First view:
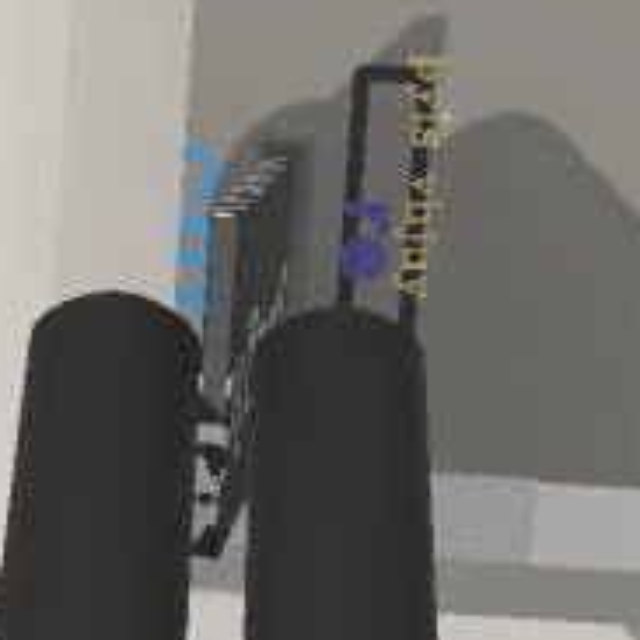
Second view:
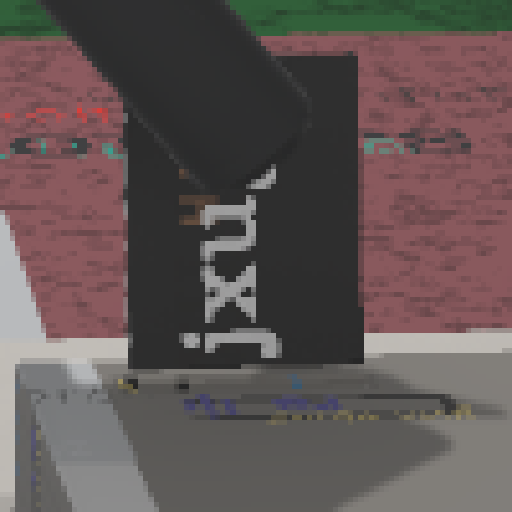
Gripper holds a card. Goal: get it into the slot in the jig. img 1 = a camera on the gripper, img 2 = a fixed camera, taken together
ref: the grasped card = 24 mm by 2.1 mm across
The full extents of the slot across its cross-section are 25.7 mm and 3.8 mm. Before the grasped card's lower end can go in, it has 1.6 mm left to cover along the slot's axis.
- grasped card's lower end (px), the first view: (273, 295)
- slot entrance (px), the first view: (275, 294)
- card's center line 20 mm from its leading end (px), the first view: (239, 349)
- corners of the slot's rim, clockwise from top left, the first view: (263, 142), (309, 145), (287, 443), (242, 440)
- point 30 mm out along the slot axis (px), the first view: (293, 380)
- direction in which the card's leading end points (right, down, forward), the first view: [0.16, -0.12, 0.98]
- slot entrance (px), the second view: (243, 381)
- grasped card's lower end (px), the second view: (245, 365)
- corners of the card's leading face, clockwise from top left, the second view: (127, 368), (358, 360), (363, 363), (130, 371)
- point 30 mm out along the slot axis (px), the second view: (250, 99)
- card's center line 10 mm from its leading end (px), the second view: (243, 269)
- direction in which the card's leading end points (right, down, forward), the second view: [0.03, 1.00, 0.06]
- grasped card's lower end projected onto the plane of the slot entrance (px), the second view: (244, 380)
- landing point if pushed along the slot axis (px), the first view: (272, 292)
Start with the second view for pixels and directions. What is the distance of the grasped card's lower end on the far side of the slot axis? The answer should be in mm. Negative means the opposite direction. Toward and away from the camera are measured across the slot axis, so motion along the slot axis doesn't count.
0.3
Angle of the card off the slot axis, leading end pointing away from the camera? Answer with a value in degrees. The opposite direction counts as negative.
-9
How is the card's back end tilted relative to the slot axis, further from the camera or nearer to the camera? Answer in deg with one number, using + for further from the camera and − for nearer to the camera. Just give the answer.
9
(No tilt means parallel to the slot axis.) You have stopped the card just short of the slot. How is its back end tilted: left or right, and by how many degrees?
Left, 2°
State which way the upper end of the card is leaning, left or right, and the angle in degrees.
Left, 2 degrees
